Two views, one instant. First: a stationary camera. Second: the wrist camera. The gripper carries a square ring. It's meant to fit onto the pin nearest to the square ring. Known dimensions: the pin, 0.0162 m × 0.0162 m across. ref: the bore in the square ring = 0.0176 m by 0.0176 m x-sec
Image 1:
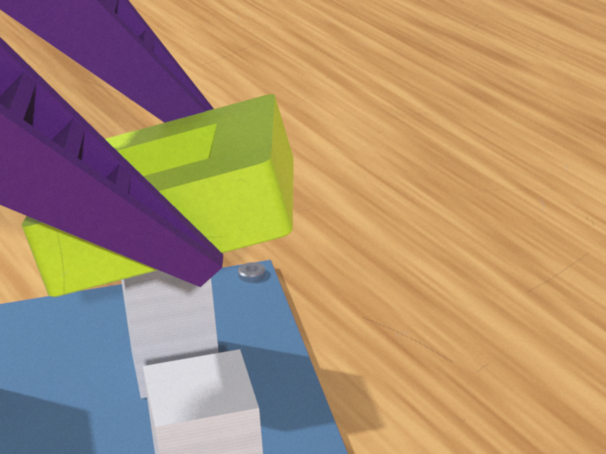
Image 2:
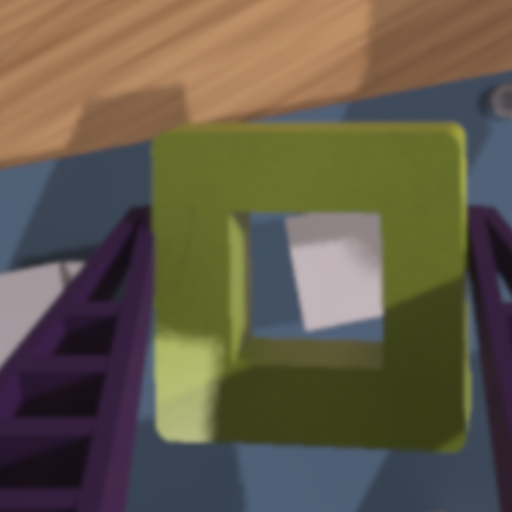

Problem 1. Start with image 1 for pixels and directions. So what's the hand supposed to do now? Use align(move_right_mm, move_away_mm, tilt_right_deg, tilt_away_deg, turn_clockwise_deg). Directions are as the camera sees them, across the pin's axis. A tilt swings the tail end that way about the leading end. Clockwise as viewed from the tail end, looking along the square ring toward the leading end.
align(0.1, -4.4, 11, -11, -11)
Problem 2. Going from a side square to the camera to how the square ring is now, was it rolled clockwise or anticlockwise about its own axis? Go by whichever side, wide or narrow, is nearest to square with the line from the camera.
clockwise
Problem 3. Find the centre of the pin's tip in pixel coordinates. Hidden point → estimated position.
(199, 386)
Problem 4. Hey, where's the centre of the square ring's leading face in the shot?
(179, 222)
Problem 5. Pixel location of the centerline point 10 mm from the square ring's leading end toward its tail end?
(159, 162)
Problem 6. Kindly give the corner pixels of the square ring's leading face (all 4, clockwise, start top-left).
(85, 212), (294, 156), (293, 235), (46, 300)
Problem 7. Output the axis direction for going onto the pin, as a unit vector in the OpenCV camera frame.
[0.05, 0.86, 0.51]
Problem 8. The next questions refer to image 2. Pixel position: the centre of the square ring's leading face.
(321, 267)
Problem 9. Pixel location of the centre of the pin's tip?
(349, 263)
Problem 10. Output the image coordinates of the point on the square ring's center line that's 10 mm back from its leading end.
(307, 287)
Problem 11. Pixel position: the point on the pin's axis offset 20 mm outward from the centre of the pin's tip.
(354, 263)
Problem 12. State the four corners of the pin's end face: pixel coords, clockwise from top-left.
(284, 218), (393, 196), (416, 308), (305, 330)
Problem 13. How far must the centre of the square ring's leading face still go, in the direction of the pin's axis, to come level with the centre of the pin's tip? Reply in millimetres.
28 mm
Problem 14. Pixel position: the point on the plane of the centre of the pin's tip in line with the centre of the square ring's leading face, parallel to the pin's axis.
(319, 267)
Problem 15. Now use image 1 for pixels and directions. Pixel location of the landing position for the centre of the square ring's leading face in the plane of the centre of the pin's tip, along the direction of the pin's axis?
(196, 370)
